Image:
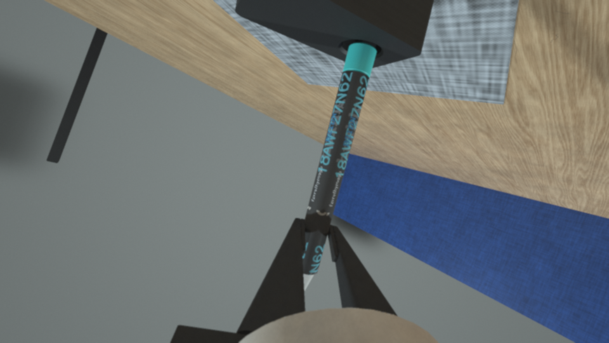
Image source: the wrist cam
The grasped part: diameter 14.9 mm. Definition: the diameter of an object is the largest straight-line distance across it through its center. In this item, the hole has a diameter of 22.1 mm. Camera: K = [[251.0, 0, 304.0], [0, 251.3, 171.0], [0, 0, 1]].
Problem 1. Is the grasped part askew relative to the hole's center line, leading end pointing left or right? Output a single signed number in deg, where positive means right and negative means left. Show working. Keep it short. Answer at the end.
Leading end at [363, 48]
50 mm back along its center line: [339, 139]
If it were straight, that would be at [342, 139]
The difference has a component of 3.6 px left
At about 1.81 px/mm, that's 3.6 / 1.81 = 2.0 mm
Its tail end leans asin(2.0 / 50) = 2° that way, so its leading end points right
Answer: 2

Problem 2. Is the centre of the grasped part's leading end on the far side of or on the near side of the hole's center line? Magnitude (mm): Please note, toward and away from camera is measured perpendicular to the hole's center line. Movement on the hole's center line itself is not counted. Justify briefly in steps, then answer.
Leading end at [363, 48], hole at [360, 50]
Gap along the axis ≈ 0.4 mm
Pushed straight in, it lands at [363, 47]
Its miss has a component of 3.3 px to the near side
Scale that way ≈ 0.78 px/mm
Offset = 3.3 / 0.78 = 4.2 mm
Answer: 4.2 mm to the near side
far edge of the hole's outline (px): [359, 57]
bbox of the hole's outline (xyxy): [340, 40, 380, 58]
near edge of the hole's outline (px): [362, 41]
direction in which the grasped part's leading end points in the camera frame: [0.24, -0.97, -0.09]
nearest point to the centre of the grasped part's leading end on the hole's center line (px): [360, 50]
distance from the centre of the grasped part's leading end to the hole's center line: 4.3 mm
